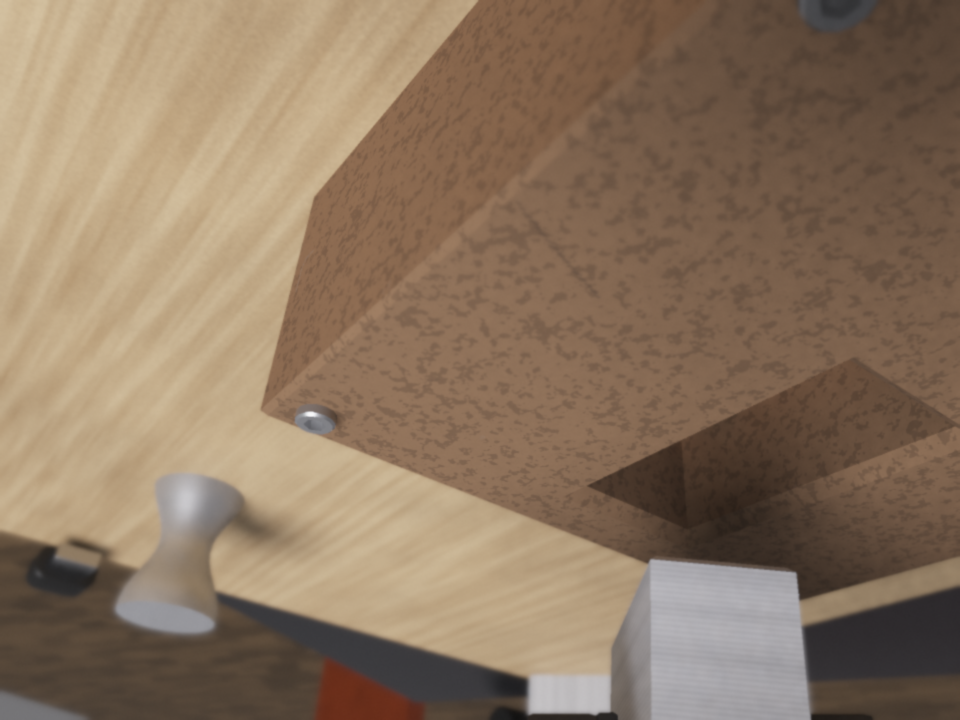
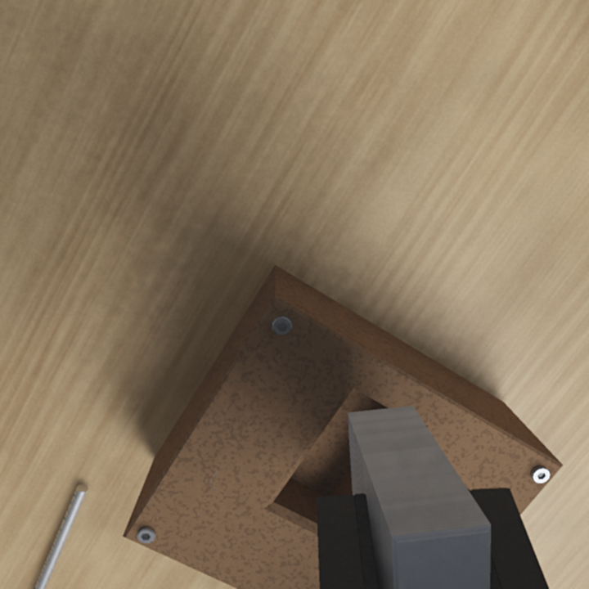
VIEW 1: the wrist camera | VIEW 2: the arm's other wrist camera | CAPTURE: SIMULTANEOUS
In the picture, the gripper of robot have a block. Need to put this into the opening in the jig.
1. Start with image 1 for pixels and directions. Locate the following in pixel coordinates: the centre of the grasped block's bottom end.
(690, 610)
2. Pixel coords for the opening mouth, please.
(754, 471)
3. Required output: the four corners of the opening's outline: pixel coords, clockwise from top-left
(582, 497), (848, 372), (959, 440), (688, 541)
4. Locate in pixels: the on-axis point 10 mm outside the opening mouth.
(763, 543)
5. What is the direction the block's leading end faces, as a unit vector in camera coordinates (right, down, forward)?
[0.10, -0.84, 0.54]
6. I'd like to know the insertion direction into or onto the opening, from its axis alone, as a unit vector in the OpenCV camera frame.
[0.07, -0.82, 0.57]
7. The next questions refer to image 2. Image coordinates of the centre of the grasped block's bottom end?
(382, 475)
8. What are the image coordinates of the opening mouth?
(344, 467)
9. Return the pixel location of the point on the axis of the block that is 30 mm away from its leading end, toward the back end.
(420, 569)
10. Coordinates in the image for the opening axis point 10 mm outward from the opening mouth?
(349, 490)
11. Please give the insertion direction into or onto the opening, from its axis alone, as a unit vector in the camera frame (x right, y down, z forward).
[-0.04, -0.27, 0.96]
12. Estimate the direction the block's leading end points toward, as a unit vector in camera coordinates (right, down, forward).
[-0.06, -0.23, 0.97]
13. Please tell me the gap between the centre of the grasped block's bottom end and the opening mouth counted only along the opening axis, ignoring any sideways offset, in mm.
16 mm
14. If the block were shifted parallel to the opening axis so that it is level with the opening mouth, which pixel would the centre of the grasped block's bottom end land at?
(370, 439)
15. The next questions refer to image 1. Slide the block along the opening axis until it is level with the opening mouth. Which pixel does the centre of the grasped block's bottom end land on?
(682, 495)
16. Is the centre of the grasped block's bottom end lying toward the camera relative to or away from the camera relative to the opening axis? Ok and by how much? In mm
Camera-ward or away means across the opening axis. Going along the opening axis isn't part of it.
away, 6 mm
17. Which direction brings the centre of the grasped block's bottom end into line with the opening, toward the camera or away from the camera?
toward
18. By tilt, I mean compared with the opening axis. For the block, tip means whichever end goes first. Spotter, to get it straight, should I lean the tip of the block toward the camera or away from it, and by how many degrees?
Away from the camera, 1.5°
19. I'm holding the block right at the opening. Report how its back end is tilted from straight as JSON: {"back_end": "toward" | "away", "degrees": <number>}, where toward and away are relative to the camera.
{"back_end": "away", "degrees": 1.5}
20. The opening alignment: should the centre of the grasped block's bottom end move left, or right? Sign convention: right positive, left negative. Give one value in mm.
10
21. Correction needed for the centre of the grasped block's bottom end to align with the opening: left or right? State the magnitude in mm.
right, 10 mm
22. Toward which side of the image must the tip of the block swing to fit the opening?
Left
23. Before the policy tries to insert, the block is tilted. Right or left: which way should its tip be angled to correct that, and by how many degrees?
Left, 2.0 degrees
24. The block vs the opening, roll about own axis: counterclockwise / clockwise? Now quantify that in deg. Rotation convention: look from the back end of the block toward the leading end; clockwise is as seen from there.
counterclockwise, 36.7°
